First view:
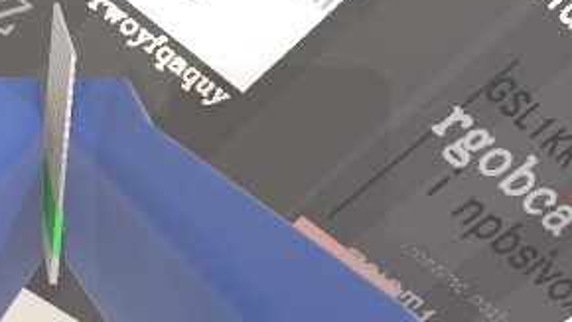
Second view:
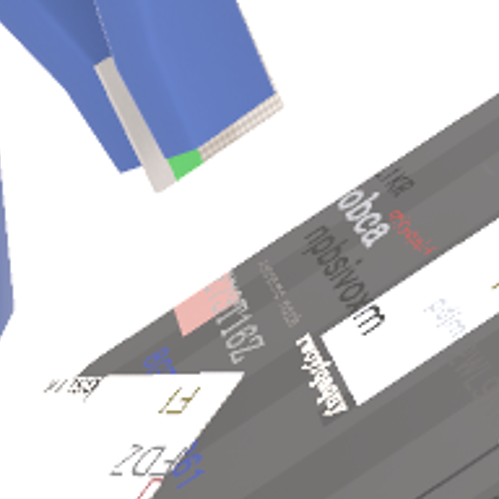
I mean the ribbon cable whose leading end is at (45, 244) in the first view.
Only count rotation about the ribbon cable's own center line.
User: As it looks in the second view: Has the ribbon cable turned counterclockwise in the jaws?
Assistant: No
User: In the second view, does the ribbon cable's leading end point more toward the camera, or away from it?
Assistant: Toward
